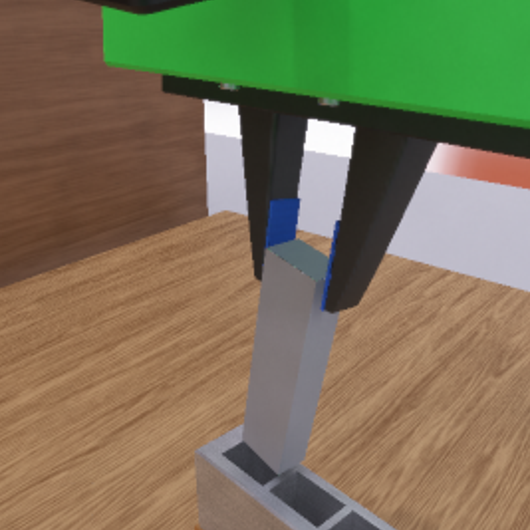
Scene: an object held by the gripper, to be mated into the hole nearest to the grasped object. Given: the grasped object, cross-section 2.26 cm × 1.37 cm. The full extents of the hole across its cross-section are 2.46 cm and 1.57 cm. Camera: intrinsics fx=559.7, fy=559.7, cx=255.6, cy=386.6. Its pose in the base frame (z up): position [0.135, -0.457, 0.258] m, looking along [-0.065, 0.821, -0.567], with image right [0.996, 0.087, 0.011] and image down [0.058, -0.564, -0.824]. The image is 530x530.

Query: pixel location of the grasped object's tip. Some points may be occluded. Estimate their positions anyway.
(272, 449)
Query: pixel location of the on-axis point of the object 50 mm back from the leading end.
(290, 349)
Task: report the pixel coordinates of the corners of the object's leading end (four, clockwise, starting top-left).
(241, 439), (267, 426), (304, 460), (278, 475)
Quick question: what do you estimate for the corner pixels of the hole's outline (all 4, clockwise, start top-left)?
(220, 454), (249, 437), (291, 467), (262, 486)
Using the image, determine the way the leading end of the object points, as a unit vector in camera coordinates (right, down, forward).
[-0.10, 0.75, 0.65]
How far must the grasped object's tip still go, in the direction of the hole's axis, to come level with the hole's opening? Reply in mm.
4 mm
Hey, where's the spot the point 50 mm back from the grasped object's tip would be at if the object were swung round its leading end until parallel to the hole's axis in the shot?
(276, 340)
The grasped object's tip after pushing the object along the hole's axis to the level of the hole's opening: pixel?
(272, 457)
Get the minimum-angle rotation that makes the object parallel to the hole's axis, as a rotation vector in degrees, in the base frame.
[-6, -6, 0]
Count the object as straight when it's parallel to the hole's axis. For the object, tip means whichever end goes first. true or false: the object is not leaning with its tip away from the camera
false
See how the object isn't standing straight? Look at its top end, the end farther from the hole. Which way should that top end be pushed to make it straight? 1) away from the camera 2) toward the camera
1
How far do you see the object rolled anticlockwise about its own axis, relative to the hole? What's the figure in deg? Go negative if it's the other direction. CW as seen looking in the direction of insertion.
-4
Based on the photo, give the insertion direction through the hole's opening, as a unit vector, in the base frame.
[0.00, 0.00, -1.00]
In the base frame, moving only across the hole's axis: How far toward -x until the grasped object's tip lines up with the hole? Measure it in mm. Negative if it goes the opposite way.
6
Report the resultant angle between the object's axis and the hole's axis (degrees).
8 degrees
